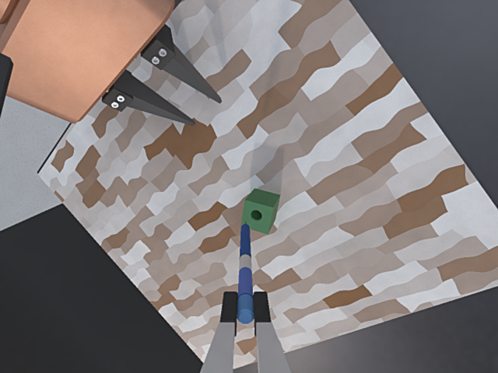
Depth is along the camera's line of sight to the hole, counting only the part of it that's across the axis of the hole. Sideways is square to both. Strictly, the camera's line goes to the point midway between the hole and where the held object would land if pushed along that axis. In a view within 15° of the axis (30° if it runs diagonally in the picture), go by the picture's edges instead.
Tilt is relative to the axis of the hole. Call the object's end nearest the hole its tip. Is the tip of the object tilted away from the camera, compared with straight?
Yes
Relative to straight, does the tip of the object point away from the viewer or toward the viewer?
away
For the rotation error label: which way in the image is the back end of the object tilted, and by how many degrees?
Right, 11°
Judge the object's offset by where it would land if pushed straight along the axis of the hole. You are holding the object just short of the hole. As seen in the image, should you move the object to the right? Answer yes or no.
Yes
